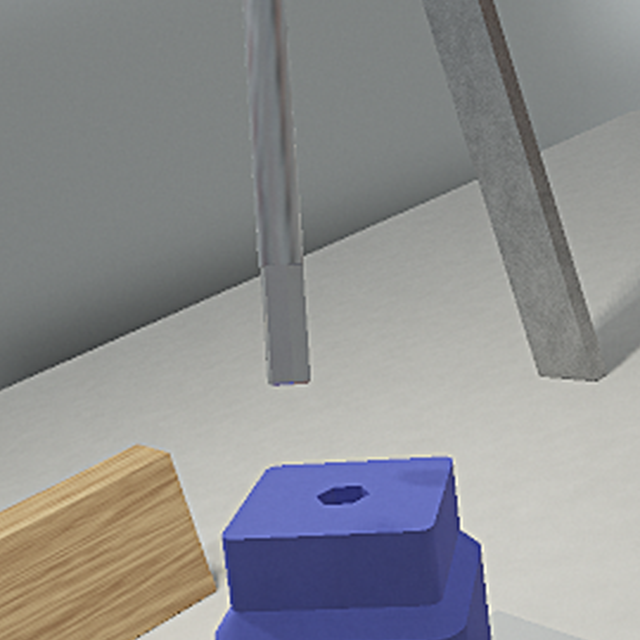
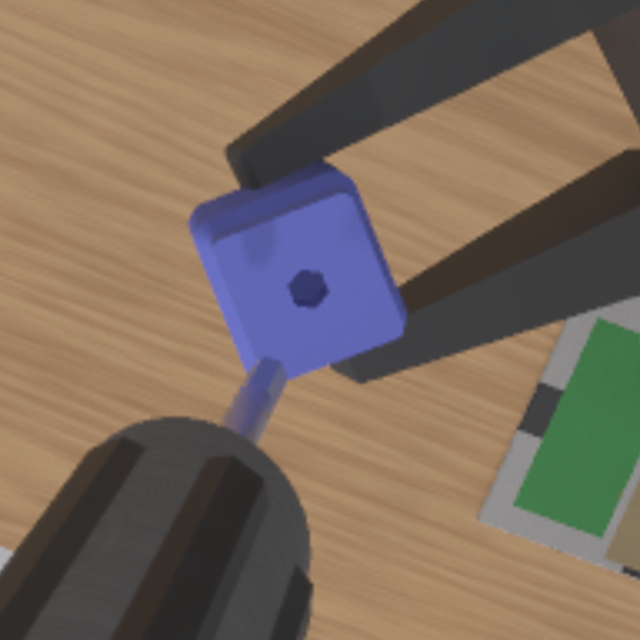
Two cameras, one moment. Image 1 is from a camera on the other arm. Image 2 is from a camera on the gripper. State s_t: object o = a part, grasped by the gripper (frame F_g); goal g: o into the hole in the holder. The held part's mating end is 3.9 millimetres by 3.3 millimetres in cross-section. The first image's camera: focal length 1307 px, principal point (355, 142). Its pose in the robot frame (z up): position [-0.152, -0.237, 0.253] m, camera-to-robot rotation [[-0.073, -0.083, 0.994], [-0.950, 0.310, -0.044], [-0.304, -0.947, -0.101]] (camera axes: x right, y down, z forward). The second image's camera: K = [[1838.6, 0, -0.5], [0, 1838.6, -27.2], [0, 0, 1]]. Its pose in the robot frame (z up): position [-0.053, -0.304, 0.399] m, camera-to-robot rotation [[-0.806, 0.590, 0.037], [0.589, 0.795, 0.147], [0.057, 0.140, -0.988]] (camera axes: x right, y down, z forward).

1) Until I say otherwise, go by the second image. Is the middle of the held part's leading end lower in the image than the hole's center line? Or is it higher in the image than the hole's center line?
Lower
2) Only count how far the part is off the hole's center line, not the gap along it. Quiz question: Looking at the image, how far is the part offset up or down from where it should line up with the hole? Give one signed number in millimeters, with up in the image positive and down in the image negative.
-7.3 mm
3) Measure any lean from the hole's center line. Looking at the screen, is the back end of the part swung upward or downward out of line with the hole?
downward
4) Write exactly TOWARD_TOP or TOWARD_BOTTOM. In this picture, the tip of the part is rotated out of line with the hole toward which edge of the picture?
TOWARD_TOP
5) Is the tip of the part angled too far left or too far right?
Too far right
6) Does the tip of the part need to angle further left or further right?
Further left
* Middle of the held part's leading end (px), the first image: (289, 384)
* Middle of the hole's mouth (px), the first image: (342, 495)
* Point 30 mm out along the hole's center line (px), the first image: (295, 116)
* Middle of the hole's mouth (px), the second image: (308, 289)
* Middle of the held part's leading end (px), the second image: (269, 373)
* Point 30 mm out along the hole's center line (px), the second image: (347, 343)
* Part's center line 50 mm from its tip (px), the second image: (167, 575)
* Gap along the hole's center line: 7.1 mm
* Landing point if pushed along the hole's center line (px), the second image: (263, 359)
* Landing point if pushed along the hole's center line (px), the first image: (299, 466)
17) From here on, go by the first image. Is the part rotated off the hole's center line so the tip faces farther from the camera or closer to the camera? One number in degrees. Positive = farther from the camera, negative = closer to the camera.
-15
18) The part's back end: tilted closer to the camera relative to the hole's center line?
No
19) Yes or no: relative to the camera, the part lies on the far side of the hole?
Yes
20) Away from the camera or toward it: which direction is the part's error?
Away from the camera.
